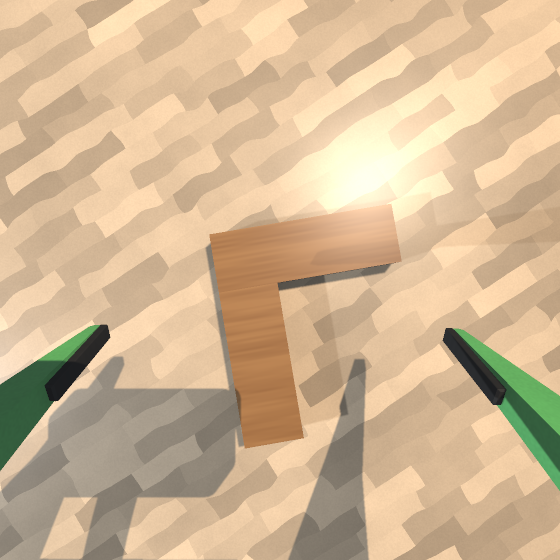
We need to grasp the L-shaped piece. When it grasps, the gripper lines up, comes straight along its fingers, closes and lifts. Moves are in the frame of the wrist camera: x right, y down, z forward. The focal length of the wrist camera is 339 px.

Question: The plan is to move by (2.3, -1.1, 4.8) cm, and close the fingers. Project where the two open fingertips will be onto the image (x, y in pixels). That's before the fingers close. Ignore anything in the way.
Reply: (215, 290) and (443, 292)

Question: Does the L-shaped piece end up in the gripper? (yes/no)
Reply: yes
